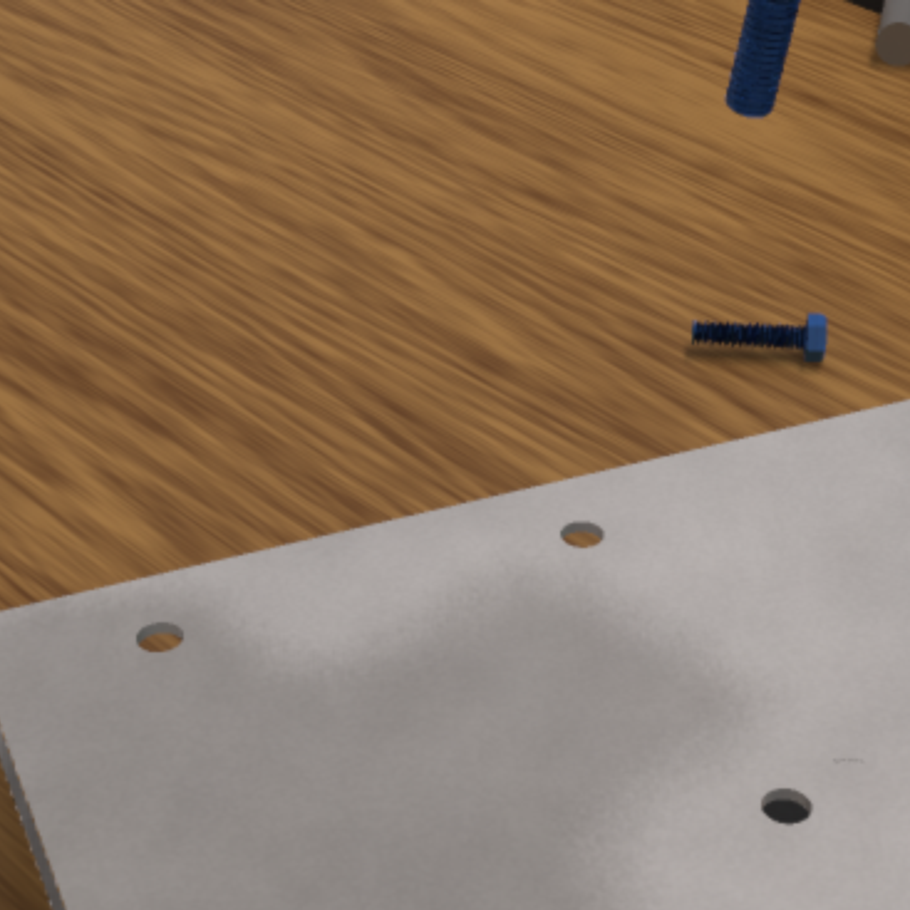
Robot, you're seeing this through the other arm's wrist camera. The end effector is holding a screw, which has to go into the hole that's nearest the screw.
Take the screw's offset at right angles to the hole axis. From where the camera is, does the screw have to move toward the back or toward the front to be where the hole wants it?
back
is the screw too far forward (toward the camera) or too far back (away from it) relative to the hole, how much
too far forward, 6 mm
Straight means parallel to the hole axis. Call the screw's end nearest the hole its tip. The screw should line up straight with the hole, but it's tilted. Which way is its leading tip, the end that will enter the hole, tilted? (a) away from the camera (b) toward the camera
a
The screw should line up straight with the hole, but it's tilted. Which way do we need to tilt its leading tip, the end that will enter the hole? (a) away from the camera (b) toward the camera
b
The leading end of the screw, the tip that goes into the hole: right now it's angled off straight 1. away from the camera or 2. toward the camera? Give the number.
1
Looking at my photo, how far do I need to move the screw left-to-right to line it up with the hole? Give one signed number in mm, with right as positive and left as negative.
+10 mm
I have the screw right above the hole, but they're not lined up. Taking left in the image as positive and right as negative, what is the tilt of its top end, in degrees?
-8.0°
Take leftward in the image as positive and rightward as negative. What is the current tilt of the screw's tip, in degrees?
8.0°
